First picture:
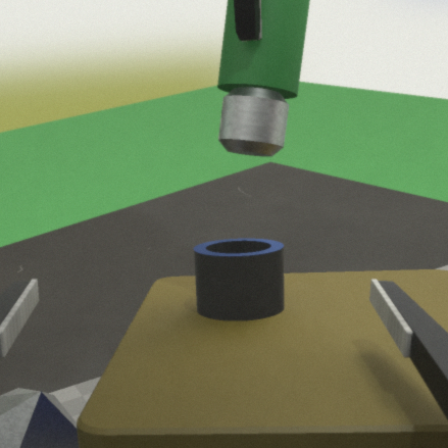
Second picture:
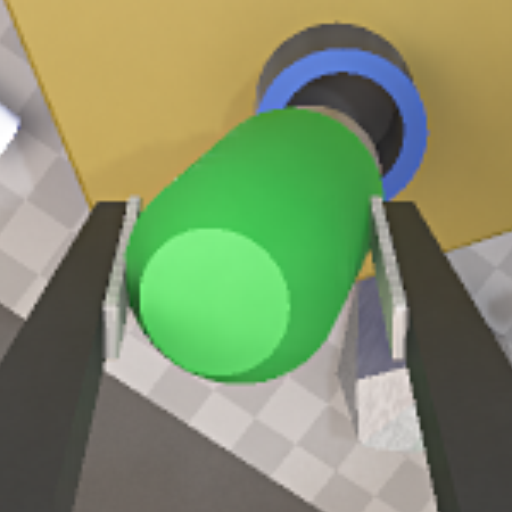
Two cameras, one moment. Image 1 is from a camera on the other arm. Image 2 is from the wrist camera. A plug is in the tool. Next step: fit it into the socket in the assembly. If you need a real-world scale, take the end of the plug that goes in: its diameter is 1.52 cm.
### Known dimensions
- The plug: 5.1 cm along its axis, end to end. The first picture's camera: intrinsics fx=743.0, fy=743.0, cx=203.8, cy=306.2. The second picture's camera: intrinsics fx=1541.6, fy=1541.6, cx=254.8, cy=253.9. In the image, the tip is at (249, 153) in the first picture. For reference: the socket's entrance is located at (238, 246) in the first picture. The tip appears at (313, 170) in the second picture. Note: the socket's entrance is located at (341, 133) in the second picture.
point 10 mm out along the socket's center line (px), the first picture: (237, 204)
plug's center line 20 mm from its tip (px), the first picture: (260, 64)
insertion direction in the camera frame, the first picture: [0.04, 0.96, 0.27]
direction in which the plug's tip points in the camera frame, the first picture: [-0.12, 0.98, 0.13]
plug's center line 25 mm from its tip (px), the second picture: (272, 224)
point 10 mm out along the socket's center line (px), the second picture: (345, 157)
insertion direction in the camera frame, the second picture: [0.00, -0.35, 0.94]
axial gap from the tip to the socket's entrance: 21.1 mm
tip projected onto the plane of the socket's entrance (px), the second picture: (307, 118)
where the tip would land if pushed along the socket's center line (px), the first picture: (252, 243)
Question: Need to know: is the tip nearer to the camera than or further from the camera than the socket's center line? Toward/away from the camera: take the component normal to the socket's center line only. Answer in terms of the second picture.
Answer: nearer
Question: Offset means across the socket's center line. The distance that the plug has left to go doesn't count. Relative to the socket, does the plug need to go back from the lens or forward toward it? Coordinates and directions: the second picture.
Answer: Back from the lens, 2.6 mm.
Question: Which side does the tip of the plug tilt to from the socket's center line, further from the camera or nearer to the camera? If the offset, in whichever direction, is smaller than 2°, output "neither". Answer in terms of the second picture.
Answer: further
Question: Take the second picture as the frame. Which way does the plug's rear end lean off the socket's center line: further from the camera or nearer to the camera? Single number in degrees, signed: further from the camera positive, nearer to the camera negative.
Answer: -7
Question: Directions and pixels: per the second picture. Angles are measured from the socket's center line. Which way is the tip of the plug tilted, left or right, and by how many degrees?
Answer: Right, 10 degrees
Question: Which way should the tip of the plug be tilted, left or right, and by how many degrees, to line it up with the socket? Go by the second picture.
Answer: Left, 10 degrees
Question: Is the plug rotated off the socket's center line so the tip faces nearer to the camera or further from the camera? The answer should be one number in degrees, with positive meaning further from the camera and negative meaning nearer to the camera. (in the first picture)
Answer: -8
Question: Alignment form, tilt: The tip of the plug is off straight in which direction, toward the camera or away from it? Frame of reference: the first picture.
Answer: The tip is off straight by 8° toward the camera.
